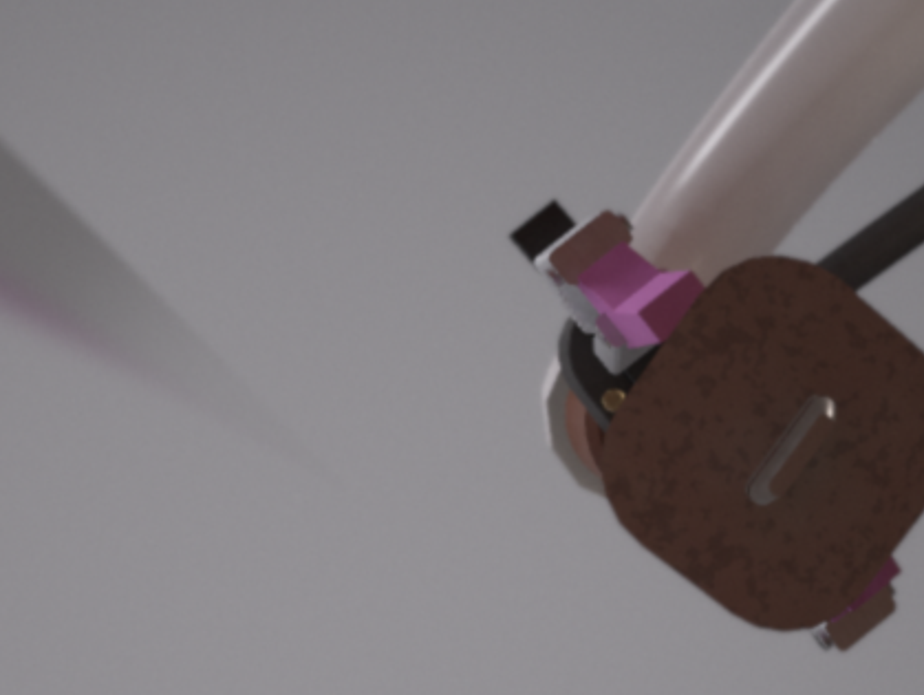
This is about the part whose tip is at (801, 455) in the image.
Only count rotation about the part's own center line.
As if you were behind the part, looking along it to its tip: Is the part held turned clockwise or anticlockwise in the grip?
clockwise

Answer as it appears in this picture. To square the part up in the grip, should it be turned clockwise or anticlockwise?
clockwise
